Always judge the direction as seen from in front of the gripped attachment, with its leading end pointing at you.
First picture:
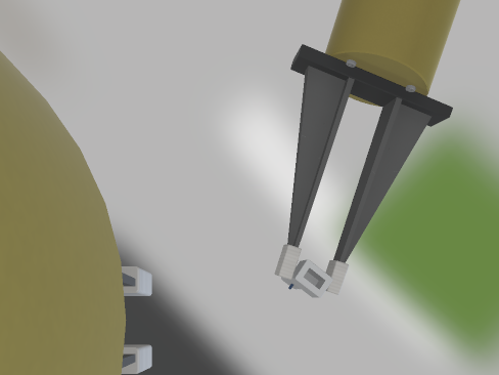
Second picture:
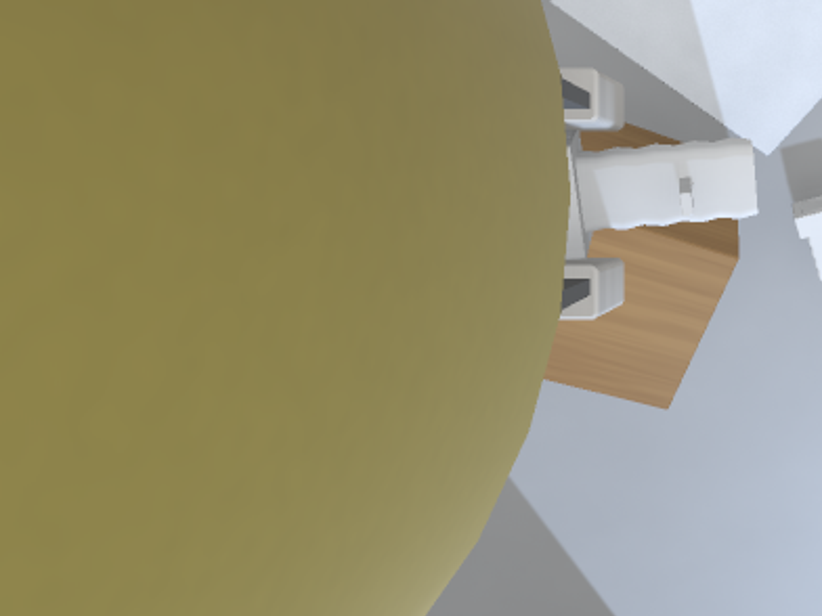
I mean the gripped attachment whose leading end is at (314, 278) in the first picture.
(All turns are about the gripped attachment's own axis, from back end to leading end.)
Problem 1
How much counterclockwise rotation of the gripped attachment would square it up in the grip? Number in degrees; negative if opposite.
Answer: 18

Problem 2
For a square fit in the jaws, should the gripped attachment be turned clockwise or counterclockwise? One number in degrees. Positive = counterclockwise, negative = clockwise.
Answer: 18
